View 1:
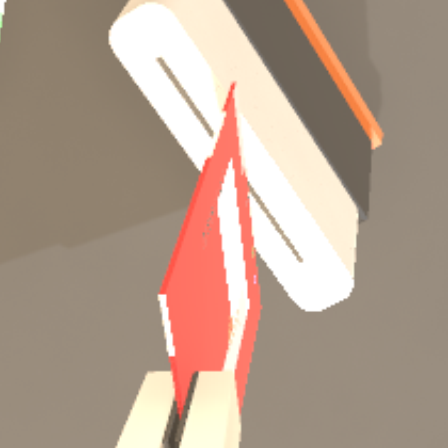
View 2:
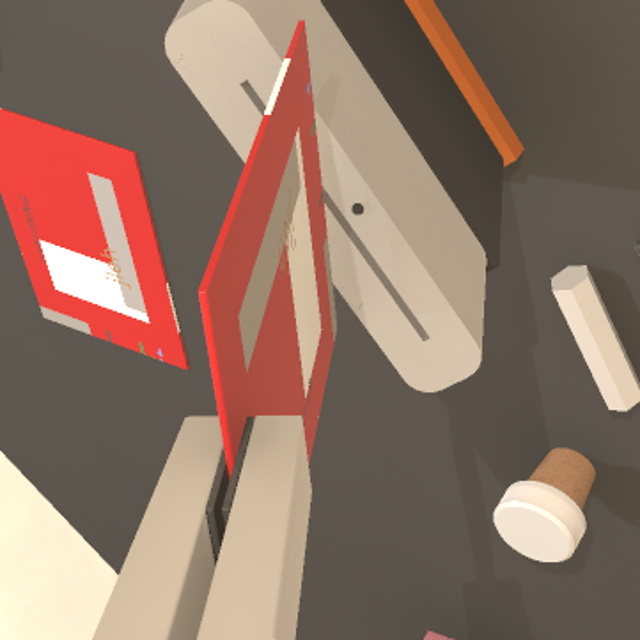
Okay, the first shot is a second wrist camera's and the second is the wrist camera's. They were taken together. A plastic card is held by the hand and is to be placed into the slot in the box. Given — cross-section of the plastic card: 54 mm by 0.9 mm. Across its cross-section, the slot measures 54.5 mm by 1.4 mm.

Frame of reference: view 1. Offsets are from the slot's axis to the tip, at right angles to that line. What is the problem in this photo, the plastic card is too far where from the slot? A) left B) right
B
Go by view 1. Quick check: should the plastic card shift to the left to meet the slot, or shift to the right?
It should shift to the left.
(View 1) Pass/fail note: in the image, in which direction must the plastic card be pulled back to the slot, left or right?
Left
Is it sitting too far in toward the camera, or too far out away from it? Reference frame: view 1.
Too far out away from it
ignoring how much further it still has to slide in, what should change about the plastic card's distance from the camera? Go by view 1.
make it closer
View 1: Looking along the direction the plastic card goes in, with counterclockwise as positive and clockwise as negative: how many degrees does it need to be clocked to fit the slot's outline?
29°
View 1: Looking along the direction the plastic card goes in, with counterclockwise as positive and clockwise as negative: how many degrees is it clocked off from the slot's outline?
-29°
